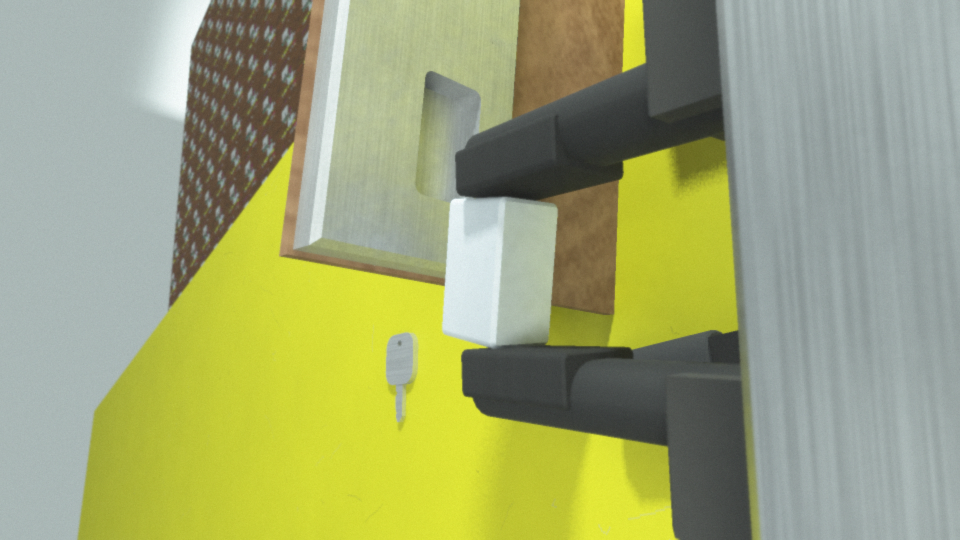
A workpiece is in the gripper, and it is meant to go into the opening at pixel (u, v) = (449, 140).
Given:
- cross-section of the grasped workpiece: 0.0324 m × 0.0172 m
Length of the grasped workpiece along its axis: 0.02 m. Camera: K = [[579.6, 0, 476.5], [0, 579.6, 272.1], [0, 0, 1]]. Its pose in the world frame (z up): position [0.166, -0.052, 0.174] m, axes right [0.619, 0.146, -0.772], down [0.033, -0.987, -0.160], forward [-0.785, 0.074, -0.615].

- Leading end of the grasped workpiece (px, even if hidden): (473, 268)
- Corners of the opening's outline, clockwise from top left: (426, 67), (481, 93), (472, 209), (414, 192)
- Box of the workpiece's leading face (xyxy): [443, 202, 501, 330]
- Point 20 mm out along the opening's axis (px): (498, 119)
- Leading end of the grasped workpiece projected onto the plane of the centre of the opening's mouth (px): (442, 272)
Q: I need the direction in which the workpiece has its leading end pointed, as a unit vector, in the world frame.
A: [-1.00, 0.05, -0.02]
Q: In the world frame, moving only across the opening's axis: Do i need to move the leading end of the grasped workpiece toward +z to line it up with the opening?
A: Yes
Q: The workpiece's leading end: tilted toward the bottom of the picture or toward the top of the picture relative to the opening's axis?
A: Up
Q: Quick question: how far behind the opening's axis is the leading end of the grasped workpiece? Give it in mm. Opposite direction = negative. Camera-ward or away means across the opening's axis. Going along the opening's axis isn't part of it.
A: -15.0
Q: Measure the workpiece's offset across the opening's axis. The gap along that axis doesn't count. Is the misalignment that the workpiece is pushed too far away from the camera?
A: No
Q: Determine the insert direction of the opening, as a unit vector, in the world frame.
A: [-0.99, -0.12, 0.00]
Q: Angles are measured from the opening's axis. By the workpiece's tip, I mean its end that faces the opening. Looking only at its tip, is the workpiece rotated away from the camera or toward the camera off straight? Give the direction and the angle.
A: Away from the camera, 5°
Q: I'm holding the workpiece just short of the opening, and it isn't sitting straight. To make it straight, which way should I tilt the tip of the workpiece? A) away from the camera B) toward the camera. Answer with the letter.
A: B
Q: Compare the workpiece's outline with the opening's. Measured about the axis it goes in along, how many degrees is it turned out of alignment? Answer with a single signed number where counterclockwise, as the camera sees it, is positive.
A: +8 degrees
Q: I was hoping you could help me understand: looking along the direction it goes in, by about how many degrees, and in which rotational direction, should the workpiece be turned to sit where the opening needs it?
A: 8° clockwise
